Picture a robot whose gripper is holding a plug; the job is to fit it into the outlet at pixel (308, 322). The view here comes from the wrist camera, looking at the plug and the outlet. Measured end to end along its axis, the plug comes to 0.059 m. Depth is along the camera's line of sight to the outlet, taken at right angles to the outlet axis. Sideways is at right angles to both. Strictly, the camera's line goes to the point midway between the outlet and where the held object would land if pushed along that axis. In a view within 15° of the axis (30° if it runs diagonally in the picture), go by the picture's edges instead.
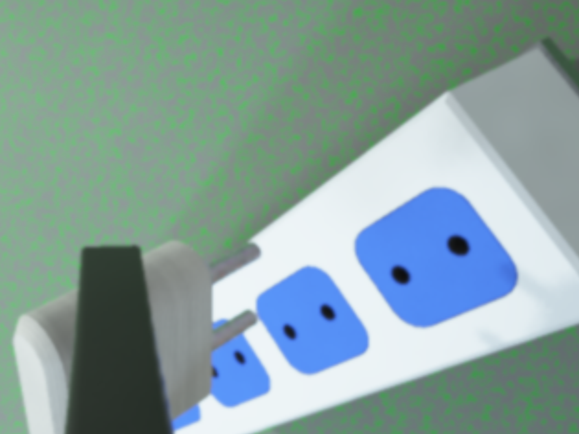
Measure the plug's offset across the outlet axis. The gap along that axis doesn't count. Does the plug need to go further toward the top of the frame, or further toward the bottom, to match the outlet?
Further toward the bottom

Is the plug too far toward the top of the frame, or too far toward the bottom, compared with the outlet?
Too far toward the top

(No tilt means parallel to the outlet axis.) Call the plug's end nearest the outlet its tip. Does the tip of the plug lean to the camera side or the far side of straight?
It leans to the camera side, by 3°.

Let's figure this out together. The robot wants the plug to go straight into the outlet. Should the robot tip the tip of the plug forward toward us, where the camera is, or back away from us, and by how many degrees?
Back away from us, 3 degrees.

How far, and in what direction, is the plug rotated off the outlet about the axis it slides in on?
39 degrees counterclockwise

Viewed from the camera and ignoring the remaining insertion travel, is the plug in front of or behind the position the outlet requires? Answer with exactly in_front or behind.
in_front

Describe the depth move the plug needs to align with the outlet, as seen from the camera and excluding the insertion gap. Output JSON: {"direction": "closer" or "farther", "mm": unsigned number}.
{"direction": "farther", "mm": 41}
